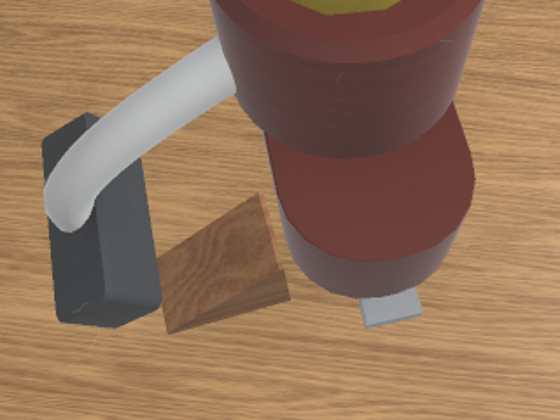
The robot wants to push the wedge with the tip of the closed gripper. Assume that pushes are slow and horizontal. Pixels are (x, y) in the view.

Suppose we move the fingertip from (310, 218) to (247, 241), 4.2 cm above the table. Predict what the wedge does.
It slides along with almost no turn.
